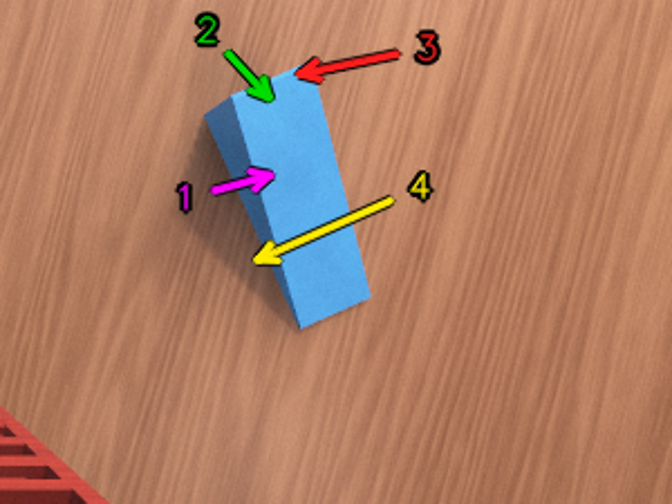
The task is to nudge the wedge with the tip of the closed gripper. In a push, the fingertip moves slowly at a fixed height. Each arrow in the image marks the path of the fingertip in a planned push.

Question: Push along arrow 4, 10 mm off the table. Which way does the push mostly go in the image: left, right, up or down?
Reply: left

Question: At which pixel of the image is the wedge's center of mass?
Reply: (283, 171)

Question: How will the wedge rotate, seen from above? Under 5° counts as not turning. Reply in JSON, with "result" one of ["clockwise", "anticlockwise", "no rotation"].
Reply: {"result": "clockwise"}
